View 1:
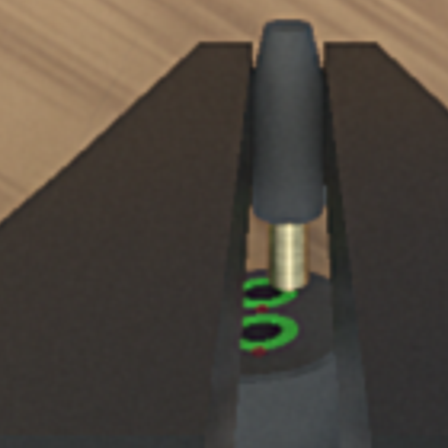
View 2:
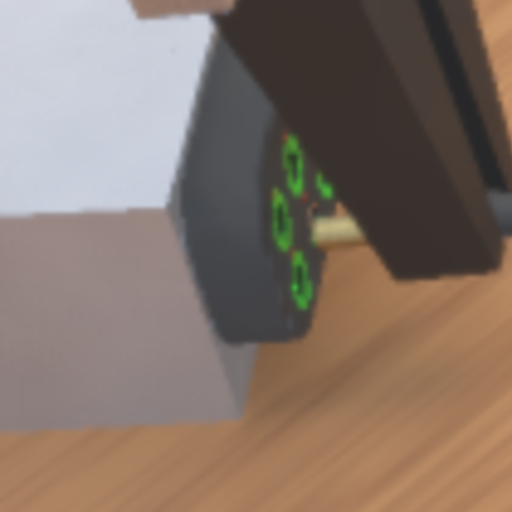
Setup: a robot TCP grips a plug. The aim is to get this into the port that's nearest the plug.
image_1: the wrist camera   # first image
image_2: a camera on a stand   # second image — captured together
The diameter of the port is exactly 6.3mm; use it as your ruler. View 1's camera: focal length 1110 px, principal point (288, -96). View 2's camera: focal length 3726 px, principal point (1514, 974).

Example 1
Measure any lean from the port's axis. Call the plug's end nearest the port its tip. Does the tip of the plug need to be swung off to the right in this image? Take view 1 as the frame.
Yes.
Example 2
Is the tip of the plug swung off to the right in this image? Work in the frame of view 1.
No.
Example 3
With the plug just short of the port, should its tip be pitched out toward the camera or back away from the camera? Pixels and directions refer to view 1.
Out toward the camera
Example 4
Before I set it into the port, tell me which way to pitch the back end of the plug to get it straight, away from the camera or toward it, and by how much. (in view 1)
Away from the camera by 7°
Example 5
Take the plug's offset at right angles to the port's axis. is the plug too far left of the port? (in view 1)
no
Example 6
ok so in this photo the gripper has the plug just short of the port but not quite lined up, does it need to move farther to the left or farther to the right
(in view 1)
farther to the left
